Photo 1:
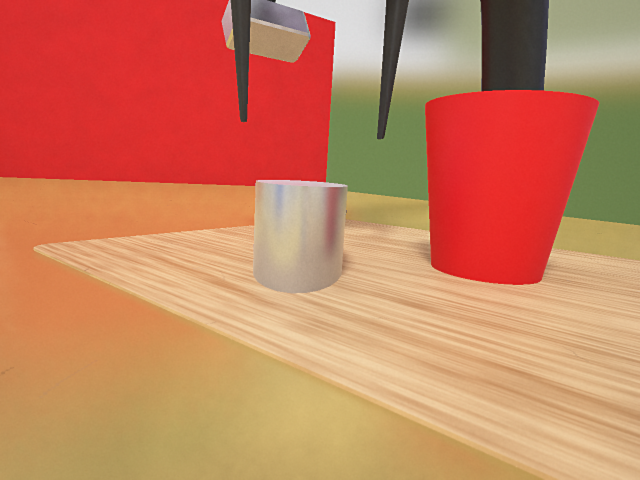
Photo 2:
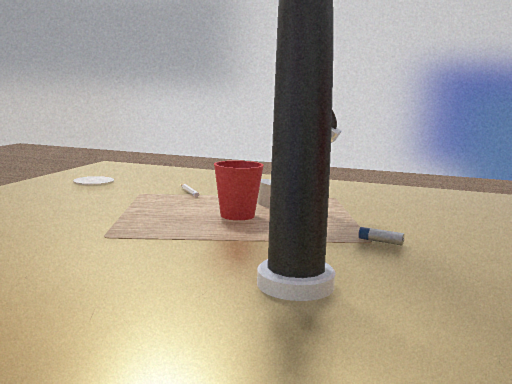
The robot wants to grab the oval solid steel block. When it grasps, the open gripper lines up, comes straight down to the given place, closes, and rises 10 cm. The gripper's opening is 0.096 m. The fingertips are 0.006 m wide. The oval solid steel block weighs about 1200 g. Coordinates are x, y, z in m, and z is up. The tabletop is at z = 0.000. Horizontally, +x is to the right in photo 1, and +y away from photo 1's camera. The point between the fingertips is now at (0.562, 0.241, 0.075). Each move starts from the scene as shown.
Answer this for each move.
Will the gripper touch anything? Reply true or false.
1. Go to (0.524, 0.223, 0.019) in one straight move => false
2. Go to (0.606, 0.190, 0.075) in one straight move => true
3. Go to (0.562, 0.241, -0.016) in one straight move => true
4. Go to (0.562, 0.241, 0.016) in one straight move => false
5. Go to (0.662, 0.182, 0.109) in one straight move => true
